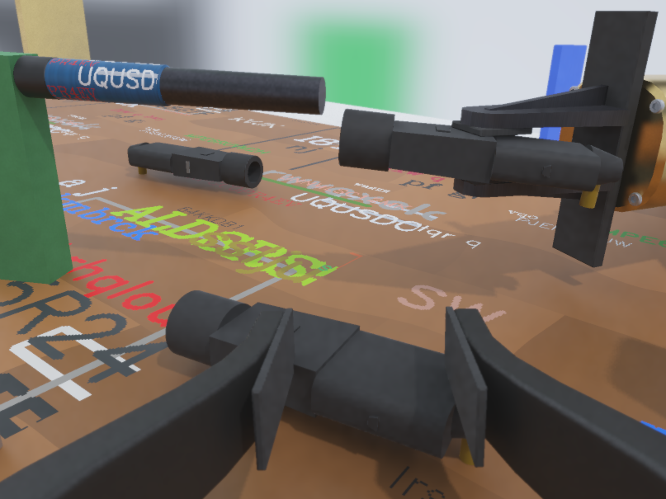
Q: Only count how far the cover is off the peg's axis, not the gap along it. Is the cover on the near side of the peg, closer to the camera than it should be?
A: No
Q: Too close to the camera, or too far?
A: Too far.
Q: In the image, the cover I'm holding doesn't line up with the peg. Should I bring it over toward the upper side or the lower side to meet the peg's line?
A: upper
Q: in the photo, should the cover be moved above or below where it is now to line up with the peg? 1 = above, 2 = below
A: 1
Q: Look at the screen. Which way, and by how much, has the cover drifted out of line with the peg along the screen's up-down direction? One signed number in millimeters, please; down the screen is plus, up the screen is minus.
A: +12.8 mm
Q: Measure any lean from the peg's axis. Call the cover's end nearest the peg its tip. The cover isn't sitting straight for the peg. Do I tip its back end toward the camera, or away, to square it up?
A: Toward
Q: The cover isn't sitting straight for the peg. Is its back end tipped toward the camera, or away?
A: Away
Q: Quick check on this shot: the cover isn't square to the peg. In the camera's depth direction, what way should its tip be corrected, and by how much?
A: Away from the camera, 3°
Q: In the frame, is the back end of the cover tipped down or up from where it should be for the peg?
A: down
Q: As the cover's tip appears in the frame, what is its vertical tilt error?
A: Tip tilted up
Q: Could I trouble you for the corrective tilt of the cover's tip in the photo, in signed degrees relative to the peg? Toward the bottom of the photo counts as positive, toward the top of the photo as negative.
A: +3°
